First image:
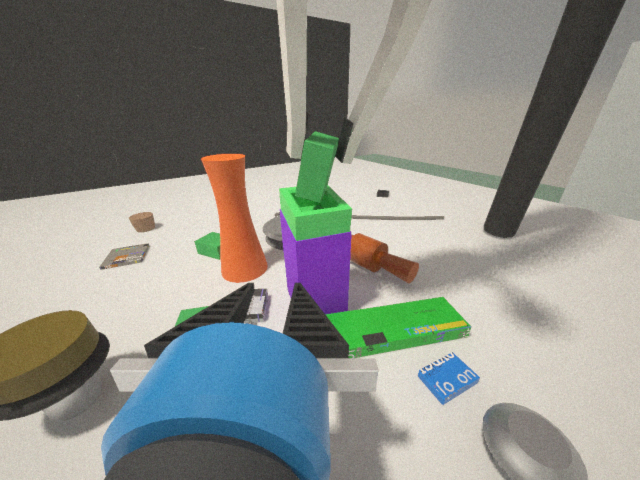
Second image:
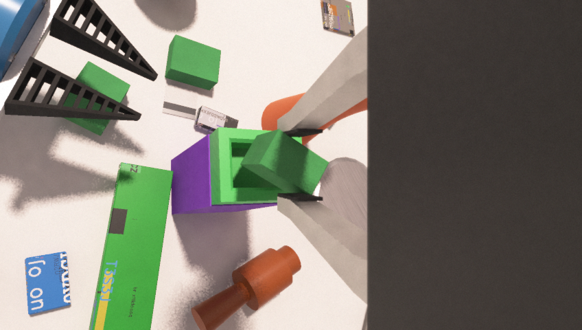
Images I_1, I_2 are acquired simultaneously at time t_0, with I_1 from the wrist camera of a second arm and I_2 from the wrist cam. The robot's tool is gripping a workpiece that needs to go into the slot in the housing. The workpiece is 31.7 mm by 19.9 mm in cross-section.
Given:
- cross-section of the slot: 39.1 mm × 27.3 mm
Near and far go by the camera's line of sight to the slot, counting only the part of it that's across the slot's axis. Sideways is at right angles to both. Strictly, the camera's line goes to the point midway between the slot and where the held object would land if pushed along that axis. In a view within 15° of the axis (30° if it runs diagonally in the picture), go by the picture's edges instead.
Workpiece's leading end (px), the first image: [311, 191]
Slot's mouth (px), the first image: [312, 197]
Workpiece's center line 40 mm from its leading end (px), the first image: [323, 140]
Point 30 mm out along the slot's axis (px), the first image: [312, 159]
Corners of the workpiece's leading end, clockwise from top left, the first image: [305, 181], [326, 187], [319, 203], [295, 196]
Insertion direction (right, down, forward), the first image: [-0.01, 0.84, 0.55]
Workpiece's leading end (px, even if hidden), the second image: [270, 163]
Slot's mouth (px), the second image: [264, 164]
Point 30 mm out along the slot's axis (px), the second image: [286, 155]
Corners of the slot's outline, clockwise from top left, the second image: [232, 141], [291, 144], [293, 186], [234, 187]
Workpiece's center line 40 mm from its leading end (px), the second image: [294, 163]
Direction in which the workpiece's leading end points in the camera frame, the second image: [-0.36, 0.00, 0.93]
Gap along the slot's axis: 4.2 mm
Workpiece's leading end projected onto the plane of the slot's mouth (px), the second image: [267, 164]
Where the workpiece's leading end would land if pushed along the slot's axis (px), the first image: [311, 196]
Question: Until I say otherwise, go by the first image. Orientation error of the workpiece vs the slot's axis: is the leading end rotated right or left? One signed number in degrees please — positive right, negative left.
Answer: -12
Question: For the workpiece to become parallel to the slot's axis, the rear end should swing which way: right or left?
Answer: Left
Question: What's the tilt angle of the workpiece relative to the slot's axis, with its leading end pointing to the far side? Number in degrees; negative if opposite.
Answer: 3
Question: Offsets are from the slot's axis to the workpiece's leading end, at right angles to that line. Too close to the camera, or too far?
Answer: Too far.
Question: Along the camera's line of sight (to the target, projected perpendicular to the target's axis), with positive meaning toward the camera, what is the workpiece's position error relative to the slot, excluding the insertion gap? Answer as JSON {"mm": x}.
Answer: {"mm": -2.2}
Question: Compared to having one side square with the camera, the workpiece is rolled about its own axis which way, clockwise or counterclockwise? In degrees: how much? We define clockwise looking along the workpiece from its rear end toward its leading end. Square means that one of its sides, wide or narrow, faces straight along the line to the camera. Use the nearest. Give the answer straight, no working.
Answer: Clockwise, 7 deg
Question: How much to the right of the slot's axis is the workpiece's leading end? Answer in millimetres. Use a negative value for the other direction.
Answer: -0.8
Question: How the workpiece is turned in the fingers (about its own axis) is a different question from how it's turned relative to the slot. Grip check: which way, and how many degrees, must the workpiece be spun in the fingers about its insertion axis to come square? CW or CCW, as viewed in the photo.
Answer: CCW 31°
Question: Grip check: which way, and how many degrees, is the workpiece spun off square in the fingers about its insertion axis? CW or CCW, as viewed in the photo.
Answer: CW 31°
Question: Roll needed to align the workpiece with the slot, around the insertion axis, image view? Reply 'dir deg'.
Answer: ccw 30
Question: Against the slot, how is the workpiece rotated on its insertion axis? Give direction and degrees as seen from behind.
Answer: Clockwise 30°
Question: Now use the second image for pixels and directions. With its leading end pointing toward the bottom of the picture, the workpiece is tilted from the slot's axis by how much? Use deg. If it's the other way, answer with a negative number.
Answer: -7
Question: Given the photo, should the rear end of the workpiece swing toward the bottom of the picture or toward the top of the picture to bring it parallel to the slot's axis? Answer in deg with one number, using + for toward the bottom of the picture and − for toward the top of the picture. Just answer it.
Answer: -7
